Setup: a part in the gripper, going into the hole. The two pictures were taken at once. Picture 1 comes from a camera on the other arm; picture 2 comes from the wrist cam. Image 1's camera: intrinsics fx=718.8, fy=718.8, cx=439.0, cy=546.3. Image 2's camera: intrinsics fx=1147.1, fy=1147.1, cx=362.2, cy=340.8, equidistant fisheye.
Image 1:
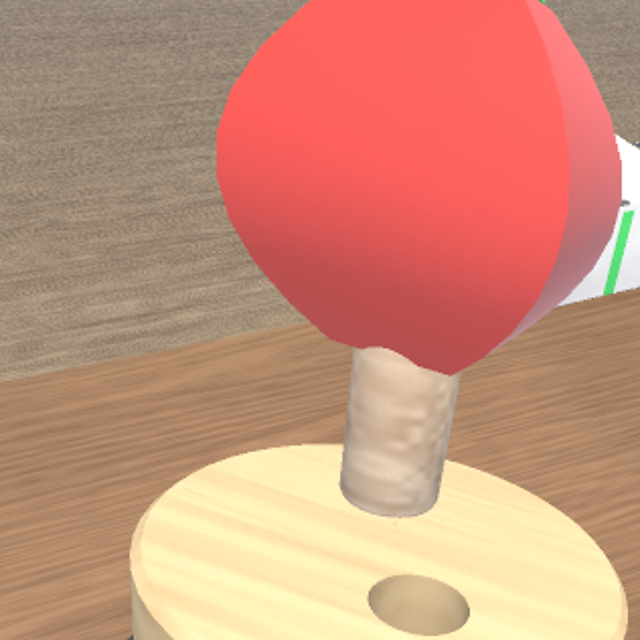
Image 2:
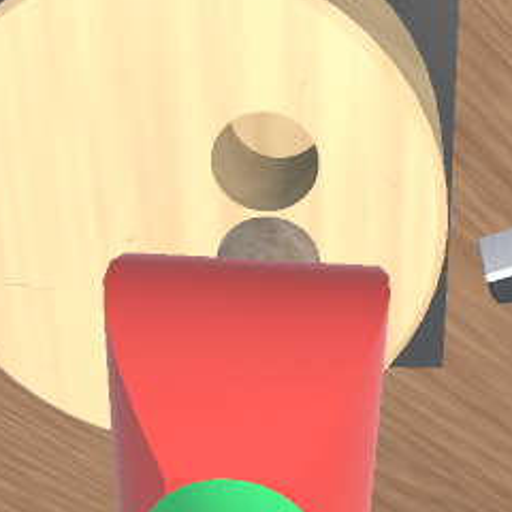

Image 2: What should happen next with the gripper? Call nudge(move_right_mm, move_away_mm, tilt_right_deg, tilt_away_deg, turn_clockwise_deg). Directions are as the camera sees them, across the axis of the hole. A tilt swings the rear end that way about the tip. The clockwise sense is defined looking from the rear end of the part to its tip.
nudge(-4.0, -7.0, -2, 0, 0)
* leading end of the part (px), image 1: [388, 493]
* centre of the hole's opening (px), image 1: [419, 603]
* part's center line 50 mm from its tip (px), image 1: [441, 129]
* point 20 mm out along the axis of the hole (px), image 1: [440, 499]
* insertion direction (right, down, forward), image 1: [-0.18, 0.85, 0.50]
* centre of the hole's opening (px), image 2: [264, 162]
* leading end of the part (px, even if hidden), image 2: [268, 260]
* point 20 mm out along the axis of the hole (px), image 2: [251, 215]
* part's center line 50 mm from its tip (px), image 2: [240, 467]
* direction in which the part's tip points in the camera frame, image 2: [-0.01, -0.53, 0.85]
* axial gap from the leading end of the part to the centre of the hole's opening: 19.4 mm
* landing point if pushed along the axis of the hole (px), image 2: [279, 206]
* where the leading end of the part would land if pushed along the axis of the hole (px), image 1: [372, 595]

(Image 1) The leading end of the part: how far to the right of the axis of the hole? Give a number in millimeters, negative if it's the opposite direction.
-8.1

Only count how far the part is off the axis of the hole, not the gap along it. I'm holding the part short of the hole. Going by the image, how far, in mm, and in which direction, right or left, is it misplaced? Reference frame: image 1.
8.1 mm, left
